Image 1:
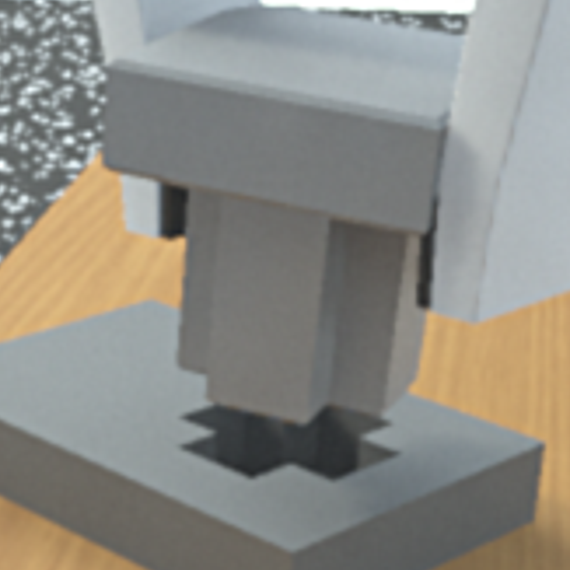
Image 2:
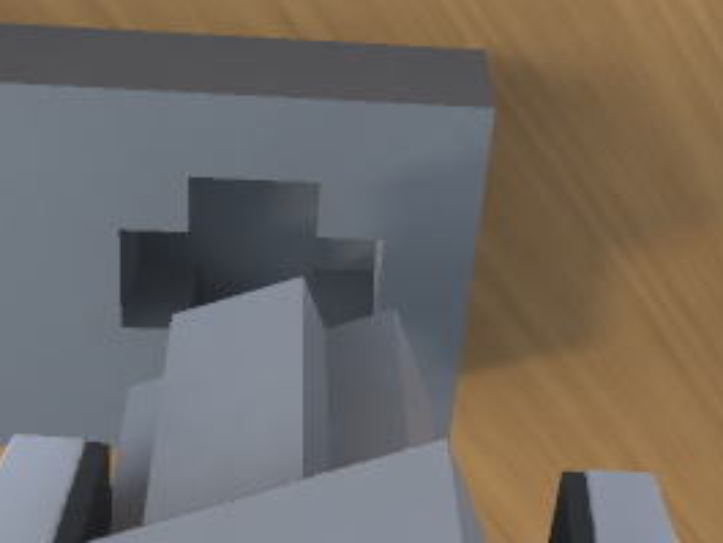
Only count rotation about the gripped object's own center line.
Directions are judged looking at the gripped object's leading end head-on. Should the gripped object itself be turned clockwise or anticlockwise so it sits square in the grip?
Anticlockwise
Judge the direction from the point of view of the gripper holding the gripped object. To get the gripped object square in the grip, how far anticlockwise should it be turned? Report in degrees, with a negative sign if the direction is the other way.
-21
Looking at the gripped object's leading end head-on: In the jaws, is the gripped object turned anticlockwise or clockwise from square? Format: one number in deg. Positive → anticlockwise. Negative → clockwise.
-21
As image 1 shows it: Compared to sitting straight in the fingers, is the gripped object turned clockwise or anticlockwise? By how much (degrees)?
21° anticlockwise
